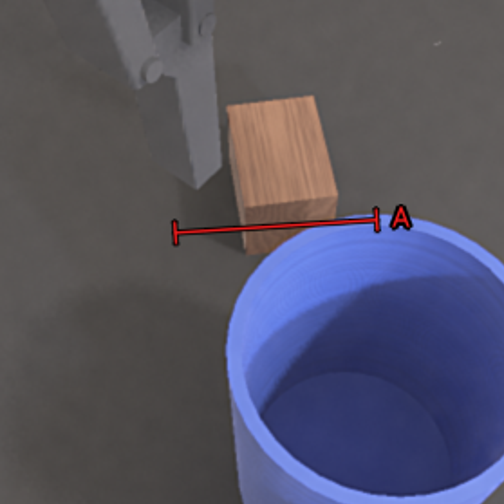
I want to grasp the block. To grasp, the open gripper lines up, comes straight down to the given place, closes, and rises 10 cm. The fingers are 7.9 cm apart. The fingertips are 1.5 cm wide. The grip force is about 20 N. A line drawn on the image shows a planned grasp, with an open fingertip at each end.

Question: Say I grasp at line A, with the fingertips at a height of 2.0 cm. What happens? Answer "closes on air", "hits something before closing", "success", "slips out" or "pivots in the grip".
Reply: success
